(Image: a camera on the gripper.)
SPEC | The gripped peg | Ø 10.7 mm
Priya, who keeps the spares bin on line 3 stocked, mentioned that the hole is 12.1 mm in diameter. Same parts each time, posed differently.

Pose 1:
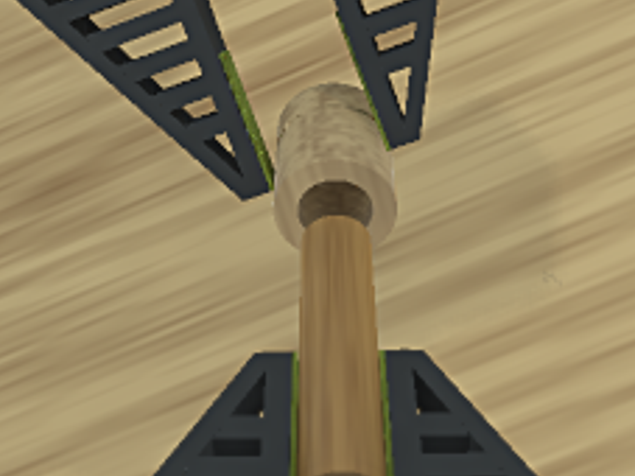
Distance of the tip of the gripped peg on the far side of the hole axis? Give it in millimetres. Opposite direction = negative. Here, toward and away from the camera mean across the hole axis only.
0
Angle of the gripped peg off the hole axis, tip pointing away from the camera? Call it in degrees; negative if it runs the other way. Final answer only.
0.0
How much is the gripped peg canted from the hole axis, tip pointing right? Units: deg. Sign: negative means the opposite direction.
0.0
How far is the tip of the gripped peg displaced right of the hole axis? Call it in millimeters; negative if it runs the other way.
0
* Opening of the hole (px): [335, 210]

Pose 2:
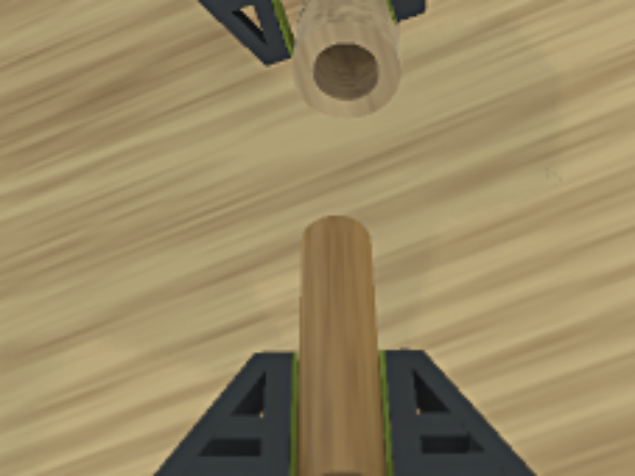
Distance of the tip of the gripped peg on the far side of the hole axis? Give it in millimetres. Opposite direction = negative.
+7
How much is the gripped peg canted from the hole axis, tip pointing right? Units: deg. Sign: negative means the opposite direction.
-3.3
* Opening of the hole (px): [345, 72]

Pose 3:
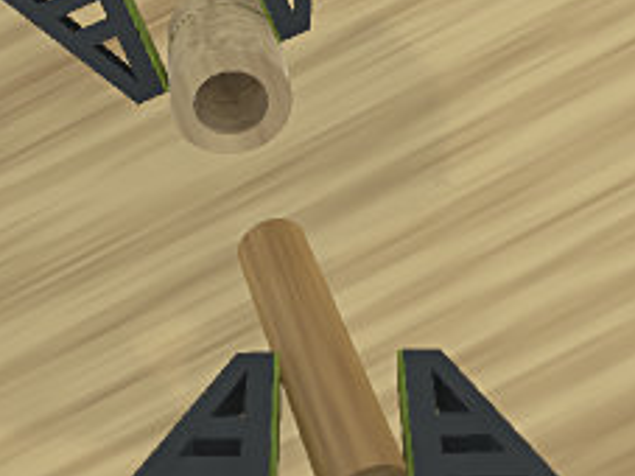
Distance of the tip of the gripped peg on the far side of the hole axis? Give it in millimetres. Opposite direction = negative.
+14
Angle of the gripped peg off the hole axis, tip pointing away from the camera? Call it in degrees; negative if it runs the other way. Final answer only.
-0.9
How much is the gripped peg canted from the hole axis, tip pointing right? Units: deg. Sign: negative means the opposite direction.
-8.8
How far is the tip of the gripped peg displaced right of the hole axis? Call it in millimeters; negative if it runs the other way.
+3
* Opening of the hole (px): [231, 103]

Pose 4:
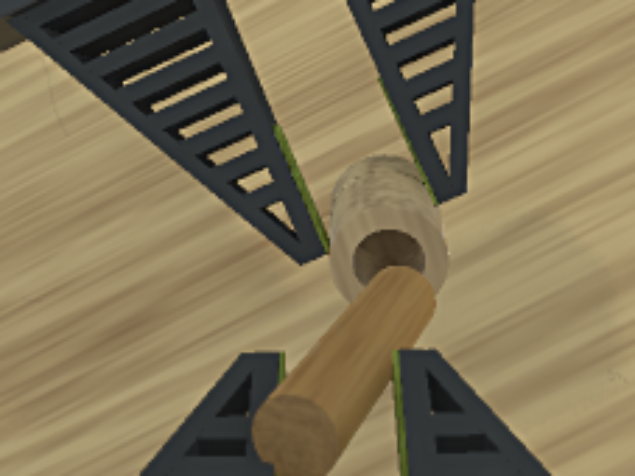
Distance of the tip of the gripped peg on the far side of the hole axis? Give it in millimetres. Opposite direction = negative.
0
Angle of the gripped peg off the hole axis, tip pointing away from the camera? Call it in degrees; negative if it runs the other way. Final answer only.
+10.2
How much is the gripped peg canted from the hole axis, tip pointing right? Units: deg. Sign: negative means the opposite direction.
+17.2
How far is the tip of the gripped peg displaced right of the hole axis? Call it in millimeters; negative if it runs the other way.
+2
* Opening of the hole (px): [388, 262]

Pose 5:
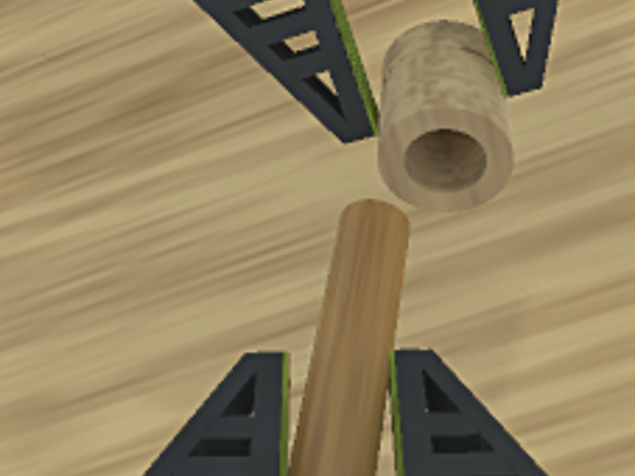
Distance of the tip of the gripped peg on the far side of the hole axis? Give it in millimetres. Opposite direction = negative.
+11
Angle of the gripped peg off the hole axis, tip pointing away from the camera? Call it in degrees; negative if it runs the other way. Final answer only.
-4.9
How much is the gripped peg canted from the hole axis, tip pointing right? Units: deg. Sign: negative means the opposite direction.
+5.2
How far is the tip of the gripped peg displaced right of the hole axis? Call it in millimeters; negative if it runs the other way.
-10
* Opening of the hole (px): [445, 161]

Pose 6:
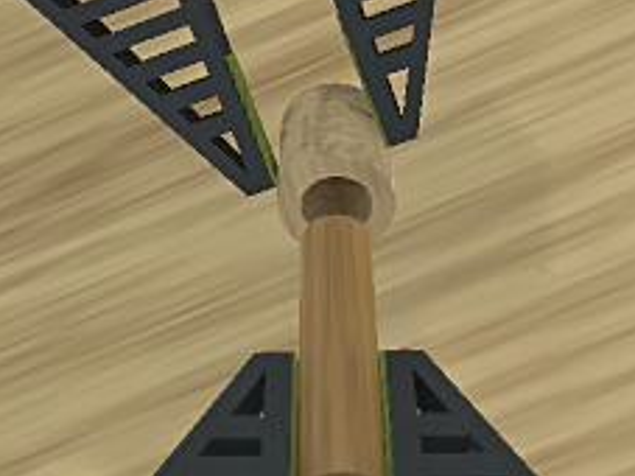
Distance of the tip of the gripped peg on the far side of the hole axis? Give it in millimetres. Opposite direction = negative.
-4
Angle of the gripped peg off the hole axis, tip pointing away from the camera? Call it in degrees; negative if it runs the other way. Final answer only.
0.0
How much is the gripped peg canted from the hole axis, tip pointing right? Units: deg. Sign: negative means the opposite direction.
0.0
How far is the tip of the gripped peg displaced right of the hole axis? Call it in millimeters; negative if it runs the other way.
0
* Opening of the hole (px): [336, 206]

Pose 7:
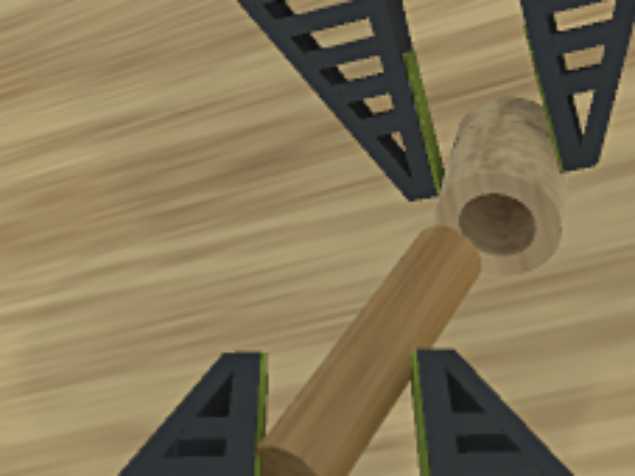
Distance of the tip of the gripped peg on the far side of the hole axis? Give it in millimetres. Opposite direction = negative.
0
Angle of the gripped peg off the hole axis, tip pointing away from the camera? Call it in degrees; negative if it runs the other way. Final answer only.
-2.1
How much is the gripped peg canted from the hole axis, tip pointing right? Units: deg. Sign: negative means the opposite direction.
+14.9
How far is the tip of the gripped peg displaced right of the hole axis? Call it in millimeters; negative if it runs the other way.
-6
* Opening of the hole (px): [497, 225]

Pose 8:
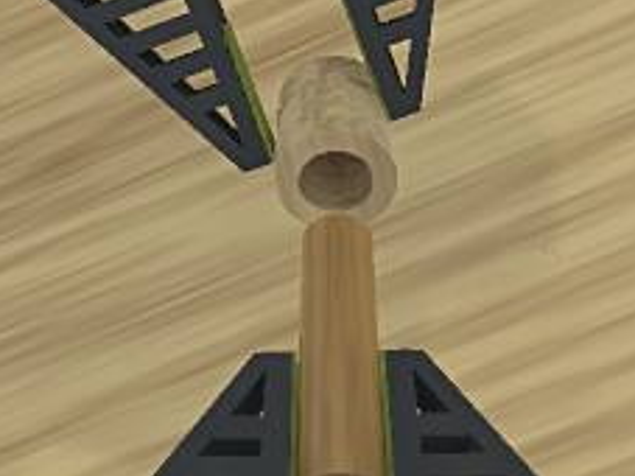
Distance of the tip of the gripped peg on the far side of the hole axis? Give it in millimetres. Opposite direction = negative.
+3
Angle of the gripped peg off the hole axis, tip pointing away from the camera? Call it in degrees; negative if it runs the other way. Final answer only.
+0.1
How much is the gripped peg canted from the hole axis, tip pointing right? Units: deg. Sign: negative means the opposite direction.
+0.4
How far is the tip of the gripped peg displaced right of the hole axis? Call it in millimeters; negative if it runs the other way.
0
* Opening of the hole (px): [336, 181]
